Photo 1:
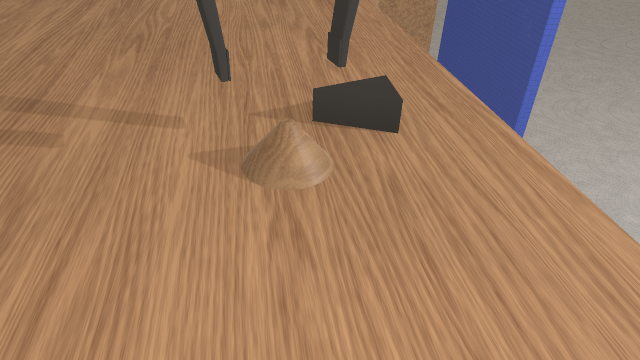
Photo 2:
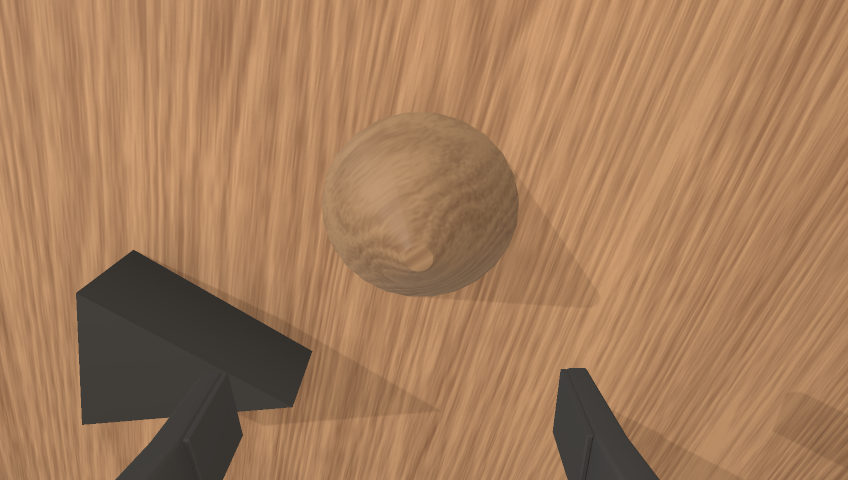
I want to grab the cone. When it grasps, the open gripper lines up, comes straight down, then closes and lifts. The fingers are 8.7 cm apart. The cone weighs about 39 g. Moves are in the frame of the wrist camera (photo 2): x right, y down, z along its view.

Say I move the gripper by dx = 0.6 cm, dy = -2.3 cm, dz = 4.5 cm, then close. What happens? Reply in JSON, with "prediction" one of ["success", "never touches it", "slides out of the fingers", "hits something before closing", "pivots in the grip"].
{"prediction": "slides out of the fingers"}

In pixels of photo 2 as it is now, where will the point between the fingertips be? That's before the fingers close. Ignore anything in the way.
(420, 298)
